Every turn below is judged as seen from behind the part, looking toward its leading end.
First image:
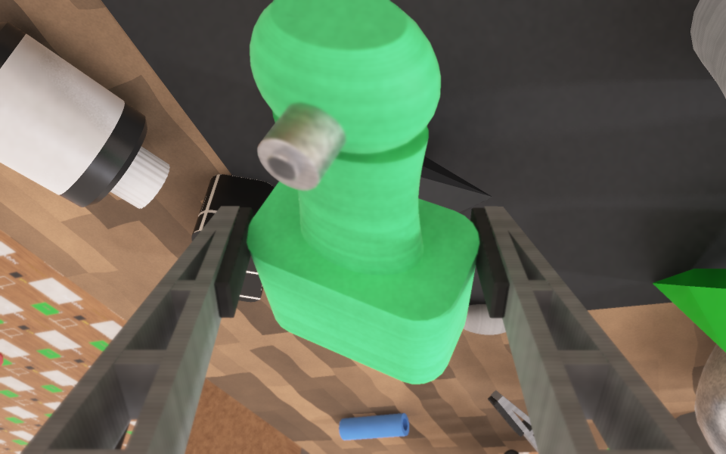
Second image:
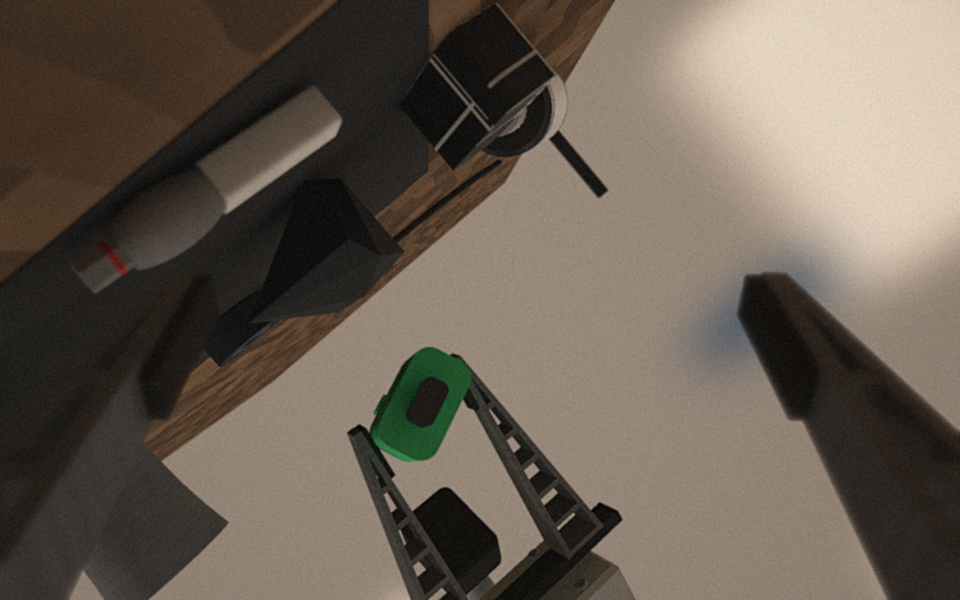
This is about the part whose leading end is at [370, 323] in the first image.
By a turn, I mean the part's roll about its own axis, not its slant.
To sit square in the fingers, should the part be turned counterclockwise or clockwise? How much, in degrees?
25.9 degrees counterclockwise
